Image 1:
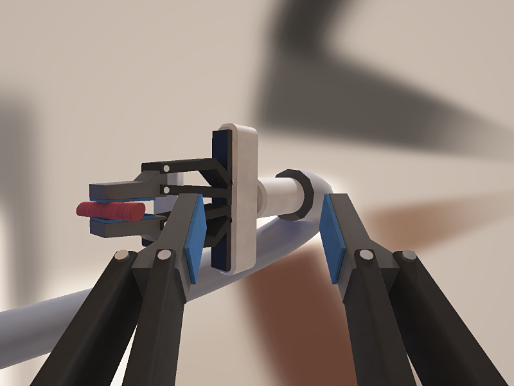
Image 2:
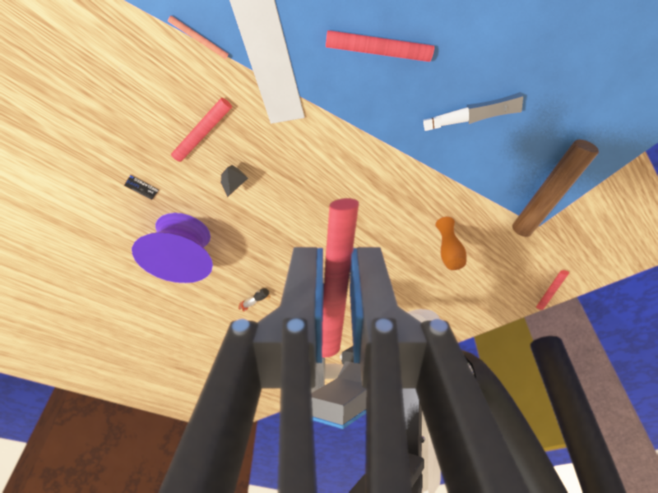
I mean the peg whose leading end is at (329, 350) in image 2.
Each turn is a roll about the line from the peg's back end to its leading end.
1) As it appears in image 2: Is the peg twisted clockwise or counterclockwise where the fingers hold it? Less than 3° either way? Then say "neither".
counterclockwise
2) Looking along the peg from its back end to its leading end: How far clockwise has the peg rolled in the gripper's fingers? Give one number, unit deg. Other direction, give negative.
-32
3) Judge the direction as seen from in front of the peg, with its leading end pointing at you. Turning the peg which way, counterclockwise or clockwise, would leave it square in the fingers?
counterclockwise
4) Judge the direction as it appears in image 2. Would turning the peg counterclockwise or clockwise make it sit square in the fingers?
clockwise
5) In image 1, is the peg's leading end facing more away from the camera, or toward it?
toward
